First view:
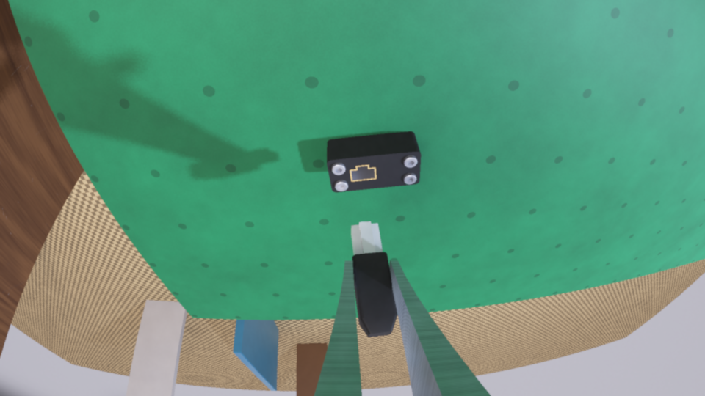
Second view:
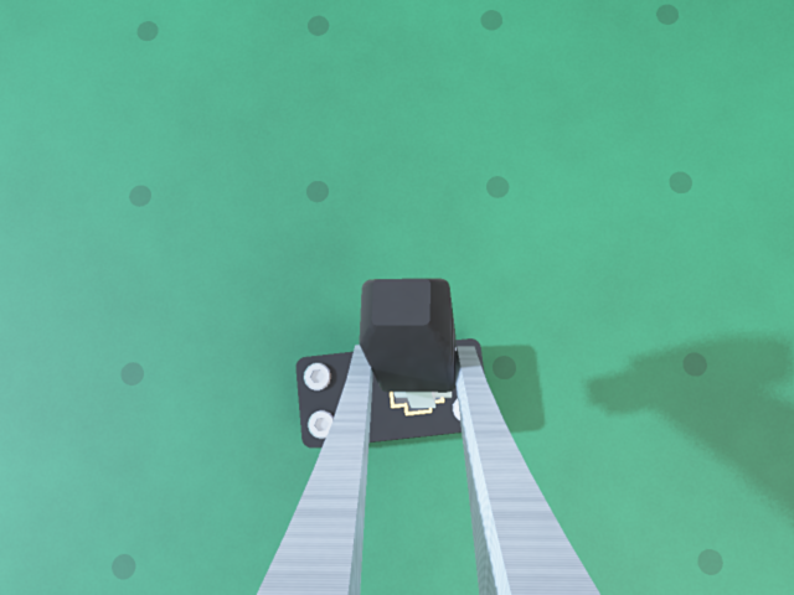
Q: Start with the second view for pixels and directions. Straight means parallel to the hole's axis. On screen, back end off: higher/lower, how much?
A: Higher, 10°
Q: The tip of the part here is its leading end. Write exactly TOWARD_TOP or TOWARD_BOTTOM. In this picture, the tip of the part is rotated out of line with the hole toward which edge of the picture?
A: TOWARD_BOTTOM
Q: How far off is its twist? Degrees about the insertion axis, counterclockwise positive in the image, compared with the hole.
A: -7
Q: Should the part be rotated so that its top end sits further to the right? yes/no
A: yes
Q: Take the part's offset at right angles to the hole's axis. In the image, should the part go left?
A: Yes
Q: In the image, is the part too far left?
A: No
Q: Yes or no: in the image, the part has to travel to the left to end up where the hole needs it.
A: Yes
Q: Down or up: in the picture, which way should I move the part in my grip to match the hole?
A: up
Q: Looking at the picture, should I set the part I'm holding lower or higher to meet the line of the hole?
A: higher
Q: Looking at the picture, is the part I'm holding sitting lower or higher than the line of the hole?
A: lower
